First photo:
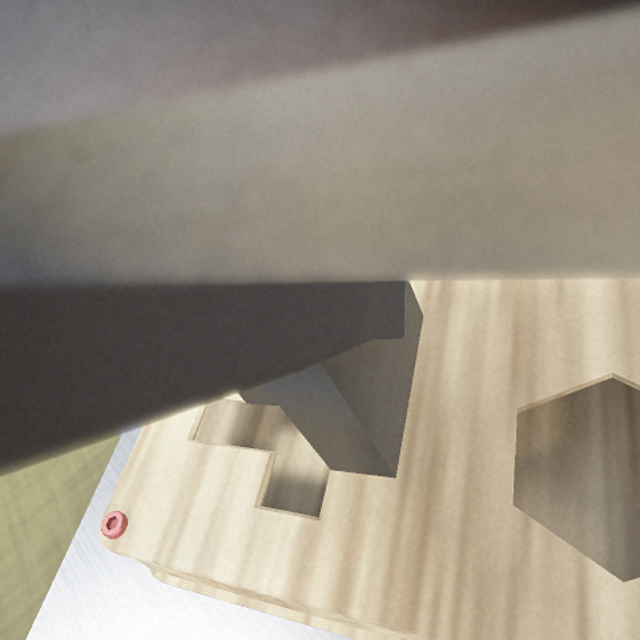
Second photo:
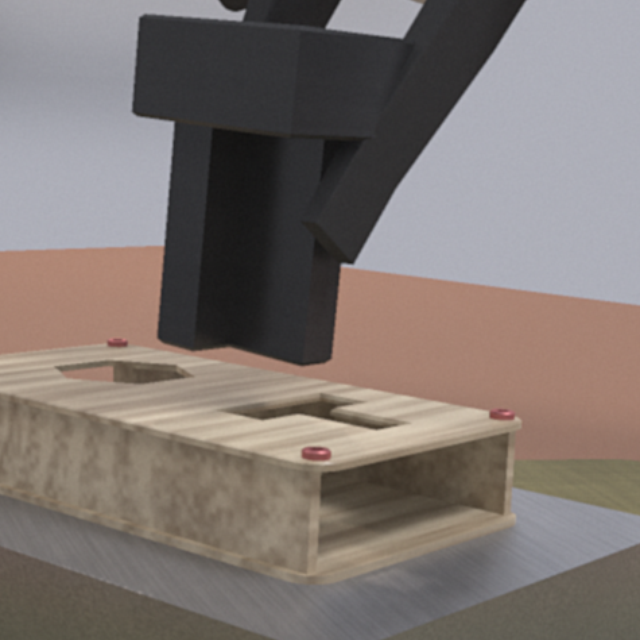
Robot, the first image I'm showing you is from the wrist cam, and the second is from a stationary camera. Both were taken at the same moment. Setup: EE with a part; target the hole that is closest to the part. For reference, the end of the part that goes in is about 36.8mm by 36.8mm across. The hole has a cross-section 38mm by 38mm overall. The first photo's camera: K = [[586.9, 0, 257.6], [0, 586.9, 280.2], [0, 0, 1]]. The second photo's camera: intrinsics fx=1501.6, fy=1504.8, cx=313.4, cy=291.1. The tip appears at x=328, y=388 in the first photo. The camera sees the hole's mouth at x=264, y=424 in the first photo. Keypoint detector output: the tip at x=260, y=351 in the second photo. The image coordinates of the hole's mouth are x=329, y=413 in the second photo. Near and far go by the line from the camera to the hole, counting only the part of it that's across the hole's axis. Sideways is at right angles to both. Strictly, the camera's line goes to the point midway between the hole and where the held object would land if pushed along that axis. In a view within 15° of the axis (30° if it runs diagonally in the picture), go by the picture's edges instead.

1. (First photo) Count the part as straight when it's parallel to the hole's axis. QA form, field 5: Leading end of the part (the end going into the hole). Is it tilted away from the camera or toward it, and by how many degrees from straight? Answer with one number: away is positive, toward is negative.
-2.6°

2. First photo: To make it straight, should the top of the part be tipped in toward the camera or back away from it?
It should be tipped 2.6 degrees in toward the camera.

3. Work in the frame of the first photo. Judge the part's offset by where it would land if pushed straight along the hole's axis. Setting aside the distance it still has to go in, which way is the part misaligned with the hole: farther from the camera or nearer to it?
Nearer

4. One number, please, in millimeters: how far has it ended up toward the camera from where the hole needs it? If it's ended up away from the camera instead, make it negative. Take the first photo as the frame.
+11.3 mm

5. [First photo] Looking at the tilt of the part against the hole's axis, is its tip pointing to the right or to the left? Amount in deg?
2.7° right
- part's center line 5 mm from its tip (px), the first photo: x=320, y=376
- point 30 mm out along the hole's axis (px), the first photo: x=212, y=356
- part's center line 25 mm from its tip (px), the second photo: x=270, y=251
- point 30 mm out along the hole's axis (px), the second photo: x=335, y=290
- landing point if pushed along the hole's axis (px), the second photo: x=258, y=402
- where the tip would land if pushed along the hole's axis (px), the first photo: x=344, y=417

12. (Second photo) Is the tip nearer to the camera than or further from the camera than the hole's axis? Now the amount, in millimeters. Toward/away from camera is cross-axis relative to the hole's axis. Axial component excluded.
10.0 mm further

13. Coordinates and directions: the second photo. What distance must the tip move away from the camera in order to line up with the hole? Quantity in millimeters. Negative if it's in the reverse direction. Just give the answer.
-10.0
